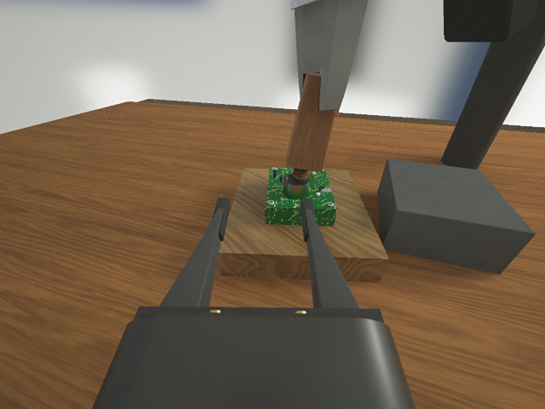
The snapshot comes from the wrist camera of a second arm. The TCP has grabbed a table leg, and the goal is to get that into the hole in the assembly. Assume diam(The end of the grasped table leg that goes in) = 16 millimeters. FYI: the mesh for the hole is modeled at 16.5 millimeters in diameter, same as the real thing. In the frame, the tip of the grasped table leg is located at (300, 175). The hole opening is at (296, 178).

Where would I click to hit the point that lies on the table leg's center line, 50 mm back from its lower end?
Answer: (312, 123)
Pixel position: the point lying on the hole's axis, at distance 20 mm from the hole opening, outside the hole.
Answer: (297, 159)
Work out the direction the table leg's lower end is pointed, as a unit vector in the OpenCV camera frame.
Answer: [-0.14, 0.81, 0.57]
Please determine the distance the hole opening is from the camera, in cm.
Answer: 22.2 cm
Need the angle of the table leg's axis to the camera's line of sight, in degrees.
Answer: 64 degrees
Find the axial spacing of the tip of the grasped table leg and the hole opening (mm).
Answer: 1.2 mm
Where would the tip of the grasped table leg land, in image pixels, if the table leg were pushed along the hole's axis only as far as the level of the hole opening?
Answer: (300, 177)
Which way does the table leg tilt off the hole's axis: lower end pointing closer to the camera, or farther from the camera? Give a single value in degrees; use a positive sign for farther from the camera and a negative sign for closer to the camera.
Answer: -1
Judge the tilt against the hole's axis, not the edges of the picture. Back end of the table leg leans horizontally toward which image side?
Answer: Right
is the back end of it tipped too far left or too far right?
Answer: right
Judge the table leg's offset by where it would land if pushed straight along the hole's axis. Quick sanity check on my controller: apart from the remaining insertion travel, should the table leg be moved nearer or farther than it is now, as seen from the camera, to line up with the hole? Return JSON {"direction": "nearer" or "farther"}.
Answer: {"direction": "nearer"}
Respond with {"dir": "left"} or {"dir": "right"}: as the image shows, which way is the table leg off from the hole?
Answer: {"dir": "right"}
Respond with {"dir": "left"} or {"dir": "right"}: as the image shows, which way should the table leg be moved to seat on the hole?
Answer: {"dir": "left"}
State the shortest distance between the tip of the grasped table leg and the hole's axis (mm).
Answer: 5.1 mm
